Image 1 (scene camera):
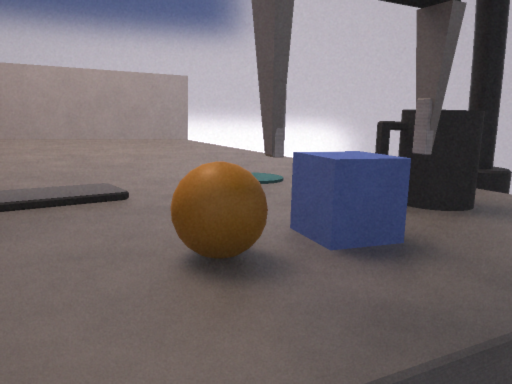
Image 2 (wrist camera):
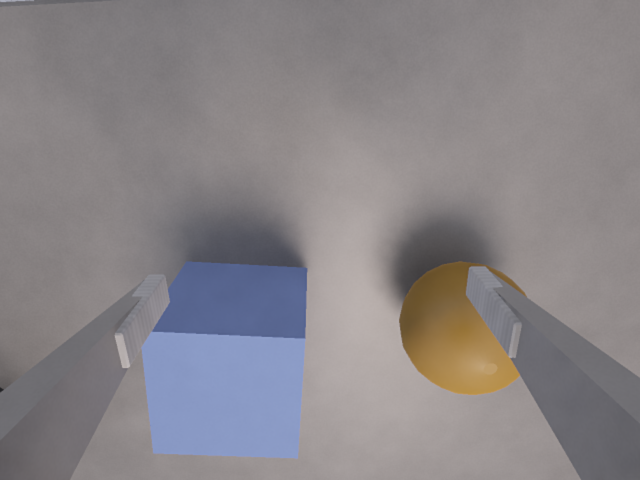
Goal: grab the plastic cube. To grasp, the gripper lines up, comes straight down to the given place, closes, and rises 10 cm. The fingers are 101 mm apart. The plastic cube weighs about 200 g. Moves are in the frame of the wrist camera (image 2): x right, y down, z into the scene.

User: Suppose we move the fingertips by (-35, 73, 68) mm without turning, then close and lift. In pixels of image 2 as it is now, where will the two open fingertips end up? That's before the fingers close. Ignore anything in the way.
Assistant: (147, 418) and (349, 413)

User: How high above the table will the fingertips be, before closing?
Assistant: 30 mm

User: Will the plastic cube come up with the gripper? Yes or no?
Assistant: No

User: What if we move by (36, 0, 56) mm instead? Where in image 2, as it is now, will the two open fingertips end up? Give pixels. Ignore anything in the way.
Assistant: (287, 274) and (500, 269)

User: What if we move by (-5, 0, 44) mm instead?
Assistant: (193, 277) and (420, 271)
